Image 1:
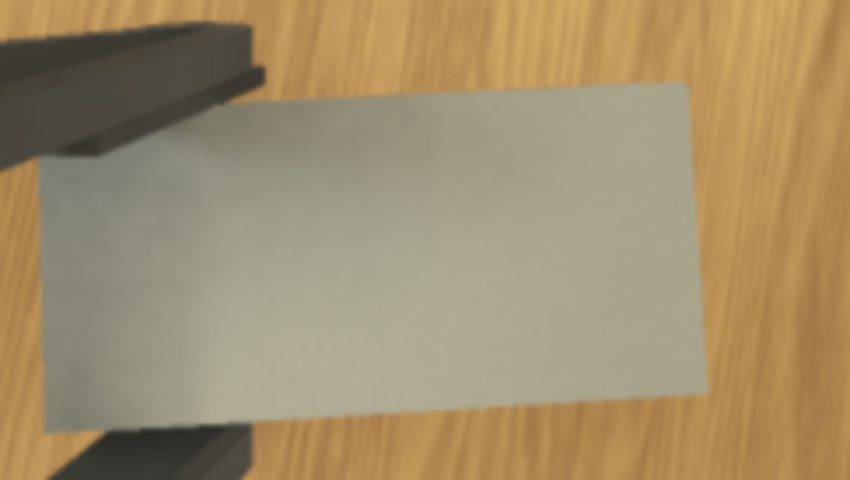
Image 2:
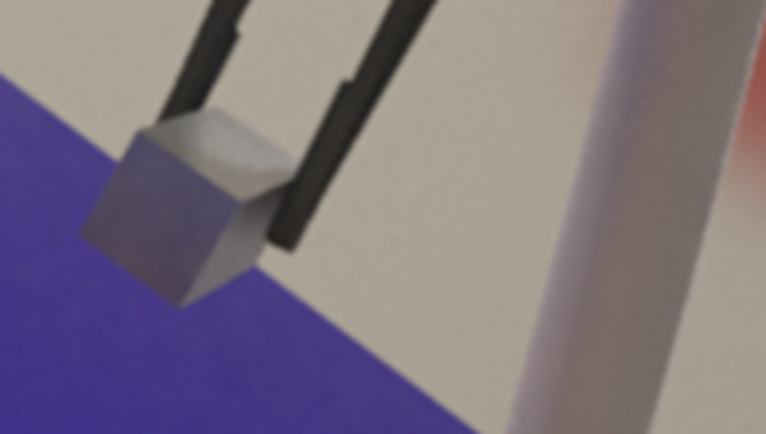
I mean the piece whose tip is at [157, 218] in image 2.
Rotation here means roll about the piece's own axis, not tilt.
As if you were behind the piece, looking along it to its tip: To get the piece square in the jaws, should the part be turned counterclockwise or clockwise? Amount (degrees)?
Clockwise, 8°
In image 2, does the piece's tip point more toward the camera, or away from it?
Toward
